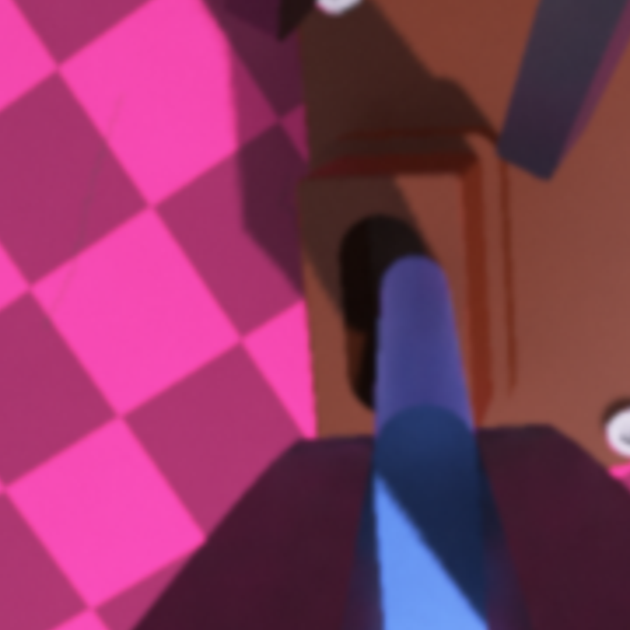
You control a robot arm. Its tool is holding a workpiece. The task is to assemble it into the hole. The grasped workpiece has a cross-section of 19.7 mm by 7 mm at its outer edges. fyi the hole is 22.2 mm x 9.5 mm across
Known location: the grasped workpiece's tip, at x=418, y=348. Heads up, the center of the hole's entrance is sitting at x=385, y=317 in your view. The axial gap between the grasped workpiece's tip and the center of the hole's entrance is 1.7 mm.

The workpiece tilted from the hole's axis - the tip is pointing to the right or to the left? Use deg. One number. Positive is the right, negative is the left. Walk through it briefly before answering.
Tip at x=418, y=348
50 mm back along its center line: x=427, y=496
If it were straight, that would be at x=314, y=507
The difference has a component of 112.1 px to the right
At about 13.18 px/mm, that's 112.1 / 13.18 = 8.5 mm
Its tail end leans asin(8.5 / 50) = 10° that way, so its tip points to the left
=> -10
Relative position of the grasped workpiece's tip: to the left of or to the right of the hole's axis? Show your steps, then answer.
Tip at x=418, y=348, hole at x=385, y=317
Gap along the axis ≈ 1.7 mm
Pushed straight in, it lands at x=421, y=344
Its miss has a component of 35.0 px to the right
Scale that way ≈ 9.17 px/mm
Offset = 35.0 / 9.17 = 3.8 mm
=> Right
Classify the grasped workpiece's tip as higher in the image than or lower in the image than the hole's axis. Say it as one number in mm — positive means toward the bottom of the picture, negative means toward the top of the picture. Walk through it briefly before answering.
Tip at x=418, y=348, hole at x=385, y=317
Gap along the axis ≈ 1.7 mm
Pushed straight in, it lands at x=421, y=344
Its miss has a component of 26.3 px toward the bottom of the picture
Scale that way ≈ 9.06 px/mm
Offset = 26.3 / 9.06 = 2.9 mm
=> +2.9
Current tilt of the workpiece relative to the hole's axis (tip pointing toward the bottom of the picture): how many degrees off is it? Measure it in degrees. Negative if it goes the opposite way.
+1
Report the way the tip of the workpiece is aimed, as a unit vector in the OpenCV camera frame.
[-0.04, -0.27, 0.96]
